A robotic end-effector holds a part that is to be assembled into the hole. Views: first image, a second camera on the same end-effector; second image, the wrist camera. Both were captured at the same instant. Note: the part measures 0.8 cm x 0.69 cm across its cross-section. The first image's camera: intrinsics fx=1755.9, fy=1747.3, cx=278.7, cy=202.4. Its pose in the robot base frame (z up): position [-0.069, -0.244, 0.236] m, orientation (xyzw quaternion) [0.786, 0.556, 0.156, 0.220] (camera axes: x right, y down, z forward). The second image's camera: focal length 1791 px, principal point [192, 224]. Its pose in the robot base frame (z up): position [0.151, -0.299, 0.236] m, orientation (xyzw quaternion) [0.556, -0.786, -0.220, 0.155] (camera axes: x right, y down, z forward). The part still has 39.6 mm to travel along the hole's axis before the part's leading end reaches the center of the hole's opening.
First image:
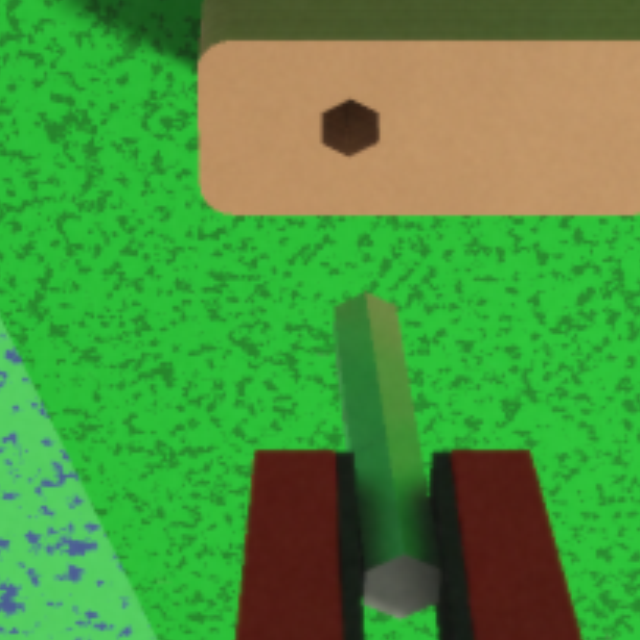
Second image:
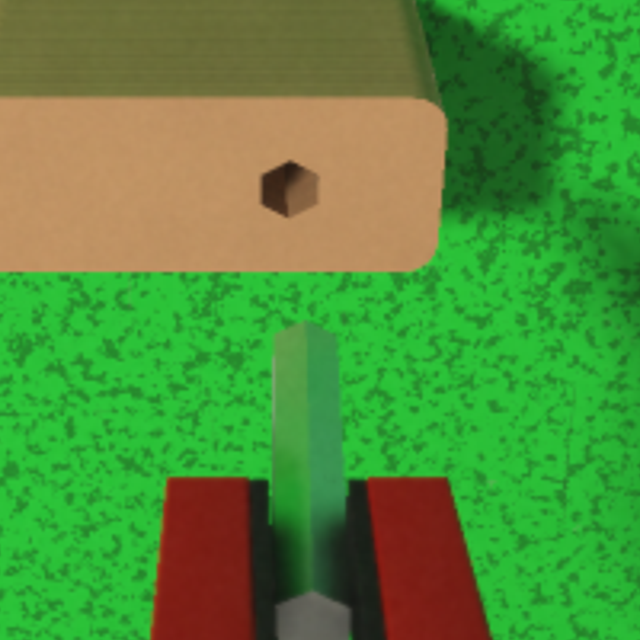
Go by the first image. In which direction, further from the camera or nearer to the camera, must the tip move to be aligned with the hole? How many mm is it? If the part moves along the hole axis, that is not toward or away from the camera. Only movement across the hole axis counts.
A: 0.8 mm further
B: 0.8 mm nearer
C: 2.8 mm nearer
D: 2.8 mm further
C
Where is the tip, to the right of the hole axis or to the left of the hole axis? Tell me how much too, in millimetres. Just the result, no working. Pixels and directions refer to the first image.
0.0 mm
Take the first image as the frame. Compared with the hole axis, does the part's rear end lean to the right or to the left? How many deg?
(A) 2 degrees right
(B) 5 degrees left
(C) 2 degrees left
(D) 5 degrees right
A
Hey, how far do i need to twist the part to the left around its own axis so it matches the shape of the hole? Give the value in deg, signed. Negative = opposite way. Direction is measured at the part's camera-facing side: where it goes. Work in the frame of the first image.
0
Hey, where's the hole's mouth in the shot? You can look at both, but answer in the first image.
[350, 128]
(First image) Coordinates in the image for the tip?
[364, 321]
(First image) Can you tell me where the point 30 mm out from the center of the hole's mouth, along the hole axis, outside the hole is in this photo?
[359, 253]
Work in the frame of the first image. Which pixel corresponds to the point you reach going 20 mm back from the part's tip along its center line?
[380, 433]
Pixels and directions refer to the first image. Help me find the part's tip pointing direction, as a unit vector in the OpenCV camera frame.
[-0.04, -0.52, 0.86]
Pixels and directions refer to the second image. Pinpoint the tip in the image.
[304, 350]
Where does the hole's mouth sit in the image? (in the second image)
[289, 189]
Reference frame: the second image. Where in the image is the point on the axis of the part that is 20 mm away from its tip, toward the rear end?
[307, 466]
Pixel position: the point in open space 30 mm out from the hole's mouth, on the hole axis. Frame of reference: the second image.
[301, 321]
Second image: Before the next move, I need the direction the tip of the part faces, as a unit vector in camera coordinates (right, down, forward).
[0.04, -0.52, 0.85]
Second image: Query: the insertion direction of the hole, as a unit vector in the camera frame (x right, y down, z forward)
[0.00, -0.52, 0.86]
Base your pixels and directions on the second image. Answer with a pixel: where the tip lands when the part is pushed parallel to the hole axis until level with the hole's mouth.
[288, 171]
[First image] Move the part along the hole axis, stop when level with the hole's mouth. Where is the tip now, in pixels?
[351, 147]
